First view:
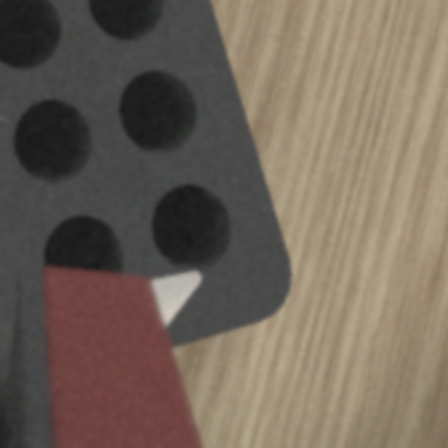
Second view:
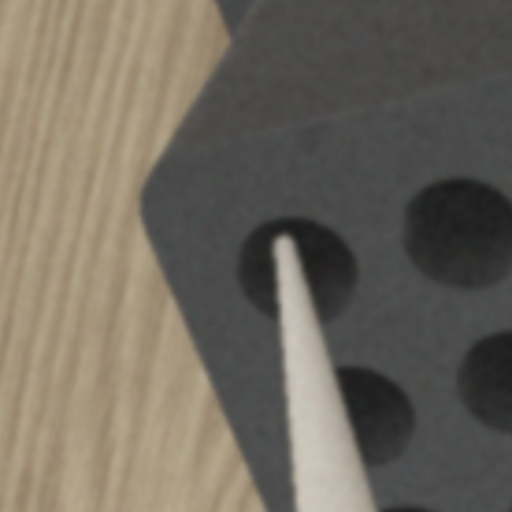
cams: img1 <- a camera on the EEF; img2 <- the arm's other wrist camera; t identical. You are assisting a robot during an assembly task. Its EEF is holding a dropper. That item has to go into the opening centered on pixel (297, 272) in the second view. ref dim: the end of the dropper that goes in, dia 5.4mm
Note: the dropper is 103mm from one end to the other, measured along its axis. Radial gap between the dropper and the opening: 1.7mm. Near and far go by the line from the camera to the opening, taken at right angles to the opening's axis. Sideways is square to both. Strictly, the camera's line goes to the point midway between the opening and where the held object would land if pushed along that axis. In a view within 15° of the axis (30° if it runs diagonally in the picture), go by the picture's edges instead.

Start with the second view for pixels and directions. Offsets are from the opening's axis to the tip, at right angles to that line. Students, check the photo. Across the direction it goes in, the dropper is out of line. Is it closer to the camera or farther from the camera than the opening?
Closer

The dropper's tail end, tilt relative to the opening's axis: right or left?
Right

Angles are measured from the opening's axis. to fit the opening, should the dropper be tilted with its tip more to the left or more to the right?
right
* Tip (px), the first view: (196, 277)
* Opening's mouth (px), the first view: (191, 227)
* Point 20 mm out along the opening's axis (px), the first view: (226, 250)
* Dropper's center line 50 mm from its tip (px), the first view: (99, 338)
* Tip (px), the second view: (284, 244)
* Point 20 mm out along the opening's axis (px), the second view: (227, 429)
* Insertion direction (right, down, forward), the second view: [0.06, -0.45, 0.89]
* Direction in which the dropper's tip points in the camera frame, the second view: [-0.25, -0.47, 0.85]
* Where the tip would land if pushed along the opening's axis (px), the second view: (297, 216)
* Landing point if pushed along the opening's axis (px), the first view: (189, 271)
